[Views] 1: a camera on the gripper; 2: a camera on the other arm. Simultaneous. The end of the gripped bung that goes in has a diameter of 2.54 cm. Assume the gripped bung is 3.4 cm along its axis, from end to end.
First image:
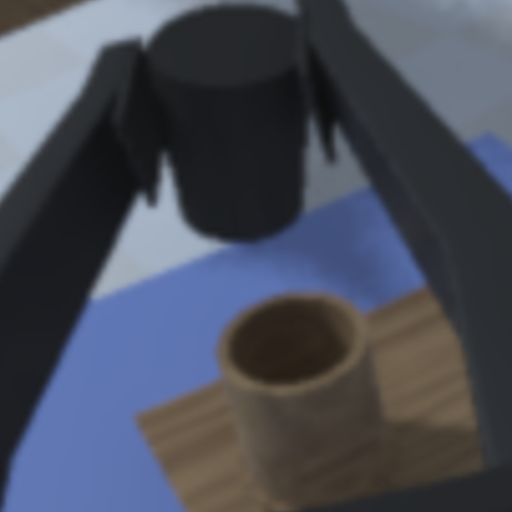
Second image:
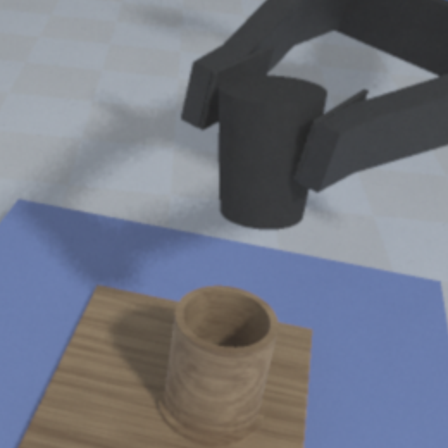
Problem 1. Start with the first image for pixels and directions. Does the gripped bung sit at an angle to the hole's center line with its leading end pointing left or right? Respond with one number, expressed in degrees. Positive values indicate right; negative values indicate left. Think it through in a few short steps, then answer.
Leading end at [241, 203]
30 mm back along its center line: [229, 61]
If it were straight, that would be at [207, 58]
The difference has a component of 21.2 px right
At about 6.0 px/mm, that's 21.2 / 6.0 = 3.5 mm
Its tail end leans asin(3.5 / 30) = 7° that way, so its leading end points left
Final answer: -7
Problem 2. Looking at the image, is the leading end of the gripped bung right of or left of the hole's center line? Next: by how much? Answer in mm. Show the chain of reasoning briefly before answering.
Leading end at [241, 203], hole at [291, 340]
Gap along the axis ≈ 37.0 mm
Pushed straight in, it lands at [277, 353]
Its miss has a component of 16.8 px left
Scale that way ≈ 5.05 px/mm
Offset = 16.8 / 5.05 = 3.3 mm
Final answer: Left, 3.3 mm
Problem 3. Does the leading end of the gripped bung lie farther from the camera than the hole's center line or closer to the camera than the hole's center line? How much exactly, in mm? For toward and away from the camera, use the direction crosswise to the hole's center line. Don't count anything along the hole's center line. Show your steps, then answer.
The first image: leading end at [241, 203], hole at [291, 340]
The second image: leading end at [261, 211], hole at [226, 317]
Let g be the gap along the axis, d the offset away from the first image's camera, and s the offset to the right in the first image
s ≈ -3.3 mm
In the first image it looks 26.0 mm out along the axis: 0.75 g + 0.66 d + 0.01 s = 26.0
In the second image it looks 29.7 mm out along the axis: 0.77 g - 0.6 d + 0.2 s = 29.7
Solving: g = 37.2 mm, d = -2.8 mm
Final answer: Closer, 2.8 mm
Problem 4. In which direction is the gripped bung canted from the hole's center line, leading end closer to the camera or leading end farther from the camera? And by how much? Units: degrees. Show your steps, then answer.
Leading end at [241, 203]
30 mm back along its center line: [229, 61]
If it were straight, that would be at [207, 58]
The difference has a component of 6.7 px closer to the camera
At about 2.69 px/mm, that's 6.7 / 2.69 = 2.5 mm
Its tail end leans asin(2.5 / 30) = 5° that way, so its leading end points farther from the camera
Final answer: Farther, 5°
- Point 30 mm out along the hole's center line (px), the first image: [264, 221]
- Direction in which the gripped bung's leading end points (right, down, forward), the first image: [0.05, 0.89, 0.45]
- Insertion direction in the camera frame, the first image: [0.18, 0.91, 0.38]
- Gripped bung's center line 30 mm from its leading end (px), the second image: [271, 103]
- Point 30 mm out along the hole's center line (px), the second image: [241, 234]
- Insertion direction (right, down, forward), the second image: [-0.10, 0.82, 0.56]
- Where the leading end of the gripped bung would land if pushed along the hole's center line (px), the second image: [240, 316]
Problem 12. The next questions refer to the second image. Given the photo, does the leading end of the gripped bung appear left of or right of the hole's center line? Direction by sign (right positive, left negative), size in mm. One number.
4.0
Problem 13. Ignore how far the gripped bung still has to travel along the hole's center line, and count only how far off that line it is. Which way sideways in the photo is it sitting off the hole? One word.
right
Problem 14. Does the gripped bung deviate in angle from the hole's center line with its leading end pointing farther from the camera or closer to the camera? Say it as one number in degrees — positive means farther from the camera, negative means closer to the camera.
-7
